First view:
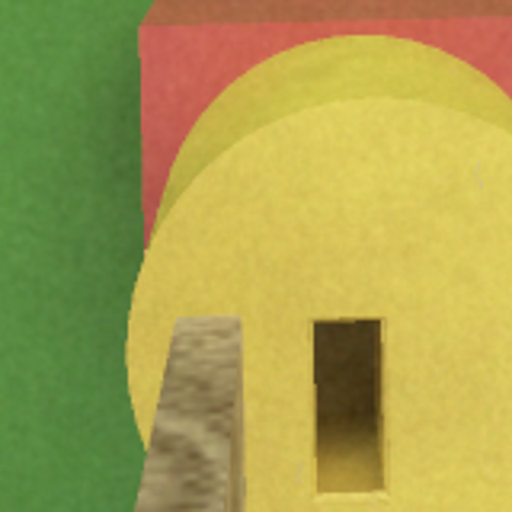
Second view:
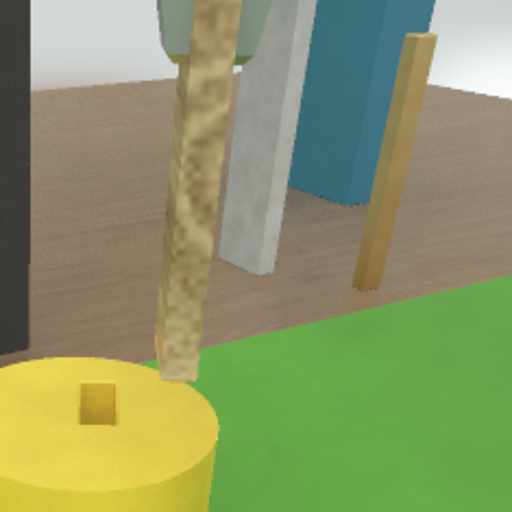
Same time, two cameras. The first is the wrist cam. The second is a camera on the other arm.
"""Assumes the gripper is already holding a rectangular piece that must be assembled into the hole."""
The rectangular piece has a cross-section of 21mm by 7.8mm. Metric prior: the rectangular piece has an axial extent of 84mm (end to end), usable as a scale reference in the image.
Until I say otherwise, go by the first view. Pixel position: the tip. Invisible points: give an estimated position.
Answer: [211, 401]

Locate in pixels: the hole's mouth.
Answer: [349, 409]

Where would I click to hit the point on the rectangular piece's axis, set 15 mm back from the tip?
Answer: [204, 455]

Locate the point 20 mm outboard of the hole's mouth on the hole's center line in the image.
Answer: [354, 477]

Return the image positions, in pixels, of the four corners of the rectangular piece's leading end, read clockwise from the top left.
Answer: [184, 321], [234, 319], [238, 482], [187, 483]

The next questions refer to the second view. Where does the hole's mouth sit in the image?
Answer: [98, 401]

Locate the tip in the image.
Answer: [174, 362]

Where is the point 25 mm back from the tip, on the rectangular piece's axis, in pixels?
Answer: [185, 256]

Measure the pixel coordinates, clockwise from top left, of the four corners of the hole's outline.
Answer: [80, 380], [115, 381], [116, 424], [79, 422]

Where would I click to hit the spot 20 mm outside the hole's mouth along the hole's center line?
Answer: [102, 325]

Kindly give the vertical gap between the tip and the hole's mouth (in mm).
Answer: 14.4

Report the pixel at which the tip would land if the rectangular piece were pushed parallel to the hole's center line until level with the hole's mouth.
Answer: [168, 417]

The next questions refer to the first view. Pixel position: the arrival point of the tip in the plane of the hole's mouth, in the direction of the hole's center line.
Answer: [217, 357]

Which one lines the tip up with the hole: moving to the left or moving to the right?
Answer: Right

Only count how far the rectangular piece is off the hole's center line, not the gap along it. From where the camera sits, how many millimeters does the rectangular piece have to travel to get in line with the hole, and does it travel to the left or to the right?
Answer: 17.0 mm, to the right

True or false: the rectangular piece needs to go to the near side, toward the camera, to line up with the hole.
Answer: False

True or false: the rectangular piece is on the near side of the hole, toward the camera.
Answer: True

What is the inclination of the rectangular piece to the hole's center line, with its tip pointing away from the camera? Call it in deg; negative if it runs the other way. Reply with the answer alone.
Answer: 0
